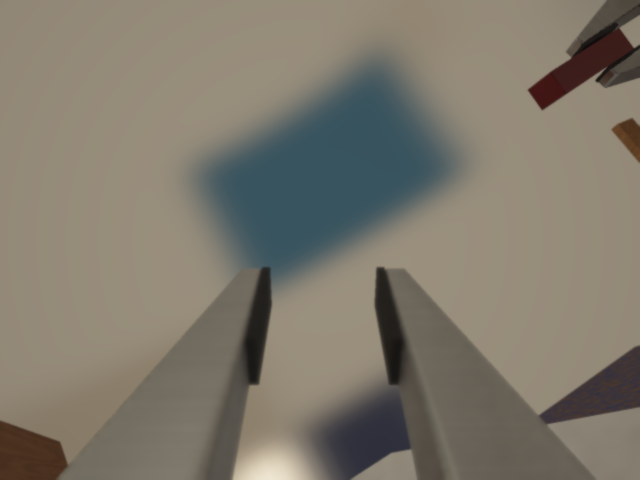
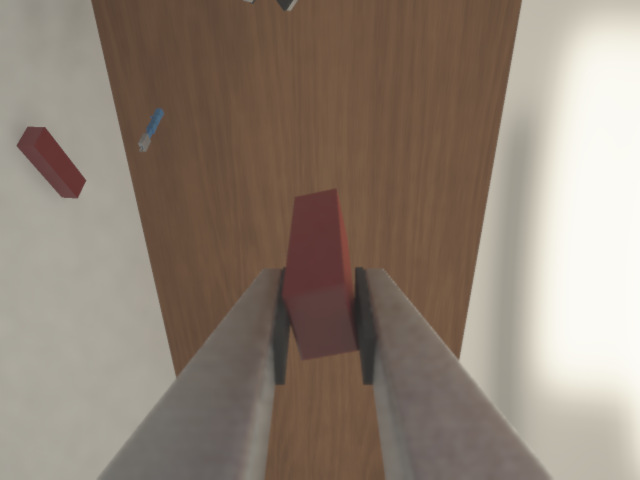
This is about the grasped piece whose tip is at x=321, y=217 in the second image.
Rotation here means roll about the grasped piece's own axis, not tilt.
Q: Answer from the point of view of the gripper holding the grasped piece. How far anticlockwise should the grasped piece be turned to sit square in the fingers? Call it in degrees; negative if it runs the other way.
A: -12
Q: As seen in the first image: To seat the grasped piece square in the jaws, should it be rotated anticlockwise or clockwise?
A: anticlockwise
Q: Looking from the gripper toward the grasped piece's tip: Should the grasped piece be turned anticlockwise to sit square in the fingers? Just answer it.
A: no
